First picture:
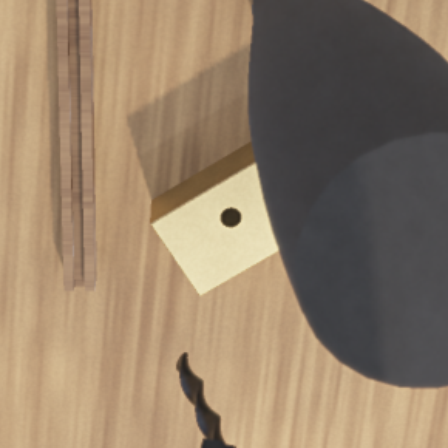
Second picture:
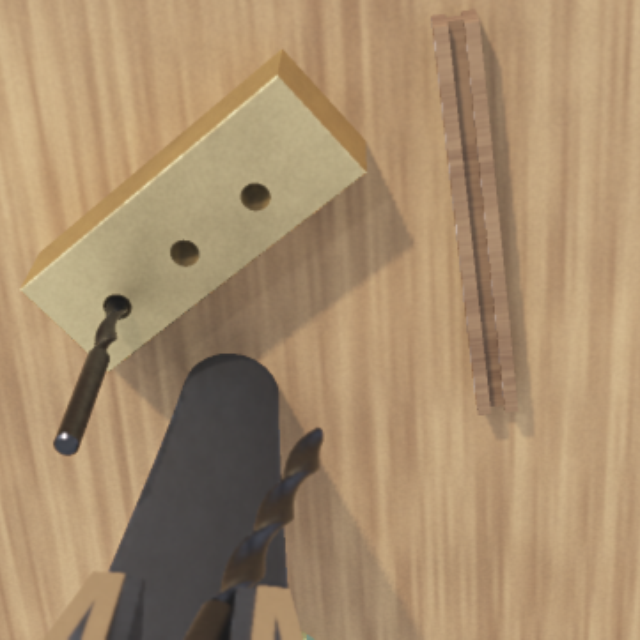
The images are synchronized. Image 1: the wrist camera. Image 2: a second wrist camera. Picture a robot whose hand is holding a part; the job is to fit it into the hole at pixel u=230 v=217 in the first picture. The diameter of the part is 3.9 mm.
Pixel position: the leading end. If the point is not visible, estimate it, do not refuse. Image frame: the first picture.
(182, 361)
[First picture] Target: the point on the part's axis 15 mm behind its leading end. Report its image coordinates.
(206, 414)
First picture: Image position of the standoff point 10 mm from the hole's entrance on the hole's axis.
(233, 234)
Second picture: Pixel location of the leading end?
(315, 440)
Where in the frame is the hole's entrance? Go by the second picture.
(255, 197)
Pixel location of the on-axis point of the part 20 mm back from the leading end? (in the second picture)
(259, 544)
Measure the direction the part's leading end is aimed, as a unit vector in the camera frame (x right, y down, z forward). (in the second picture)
[0.32, -0.37, 0.87]
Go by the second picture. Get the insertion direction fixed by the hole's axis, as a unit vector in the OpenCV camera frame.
[0.06, -0.42, 0.91]
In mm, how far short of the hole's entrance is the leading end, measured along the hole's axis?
69 mm
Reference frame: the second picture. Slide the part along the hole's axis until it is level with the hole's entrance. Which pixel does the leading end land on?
(328, 201)
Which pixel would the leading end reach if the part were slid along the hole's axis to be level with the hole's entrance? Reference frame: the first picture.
(180, 208)
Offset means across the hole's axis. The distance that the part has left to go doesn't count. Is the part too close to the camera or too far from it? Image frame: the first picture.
Too close
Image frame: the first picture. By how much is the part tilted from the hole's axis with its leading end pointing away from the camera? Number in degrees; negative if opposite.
-5
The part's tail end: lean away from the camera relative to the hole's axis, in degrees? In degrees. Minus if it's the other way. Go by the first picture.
5
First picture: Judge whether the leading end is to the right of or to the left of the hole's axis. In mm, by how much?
12 mm left
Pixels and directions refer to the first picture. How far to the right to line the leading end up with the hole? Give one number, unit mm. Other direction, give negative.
12
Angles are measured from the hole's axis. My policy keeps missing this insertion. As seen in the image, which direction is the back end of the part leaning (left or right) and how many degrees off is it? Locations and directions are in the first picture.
Right, 14 degrees
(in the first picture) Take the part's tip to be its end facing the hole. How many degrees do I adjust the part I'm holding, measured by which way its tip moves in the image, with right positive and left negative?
14°
